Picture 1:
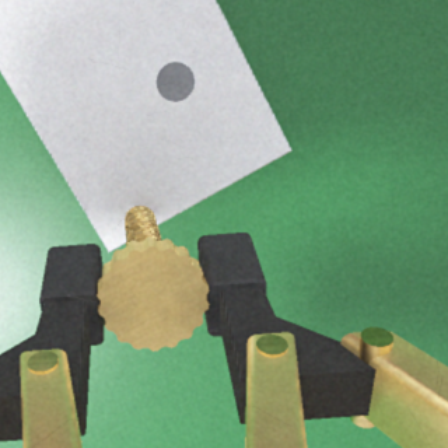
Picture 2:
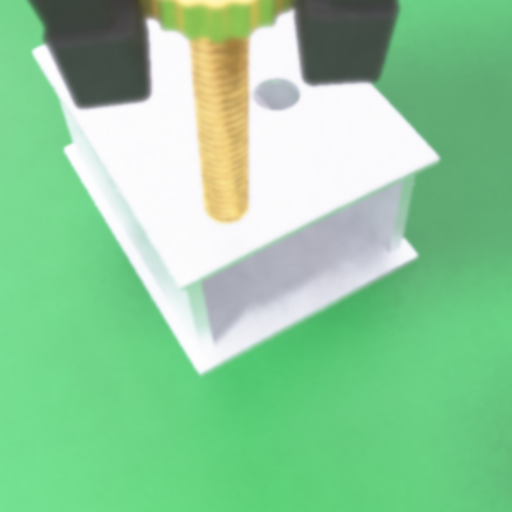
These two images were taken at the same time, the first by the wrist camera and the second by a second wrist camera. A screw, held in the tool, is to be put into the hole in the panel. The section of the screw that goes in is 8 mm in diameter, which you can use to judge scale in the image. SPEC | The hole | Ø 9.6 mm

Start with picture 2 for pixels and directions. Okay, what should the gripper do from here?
Swing the screw's rear end 2° left and 4° away from the camera, pivoting on its tip. Shift the screw 10 mm right and 33 mm away from the camera. Then guide it straight in.
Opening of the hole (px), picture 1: [175, 82]
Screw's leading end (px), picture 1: [139, 220]
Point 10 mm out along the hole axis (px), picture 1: [178, 81]
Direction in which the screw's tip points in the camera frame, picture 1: [-0.05, -0.32, 0.95]
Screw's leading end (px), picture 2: [226, 206]
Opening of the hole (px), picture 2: [276, 94]
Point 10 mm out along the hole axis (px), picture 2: [275, 56]
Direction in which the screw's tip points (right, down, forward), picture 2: [-0.05, 0.38, 0.93]
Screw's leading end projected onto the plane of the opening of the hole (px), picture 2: [229, 232]
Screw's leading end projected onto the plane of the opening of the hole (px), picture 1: [139, 214]

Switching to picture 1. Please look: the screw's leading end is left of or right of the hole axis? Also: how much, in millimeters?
Left, 9 mm

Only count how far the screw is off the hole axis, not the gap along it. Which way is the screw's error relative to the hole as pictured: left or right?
Left

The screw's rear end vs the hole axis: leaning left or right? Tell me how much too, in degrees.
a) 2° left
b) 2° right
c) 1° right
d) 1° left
b
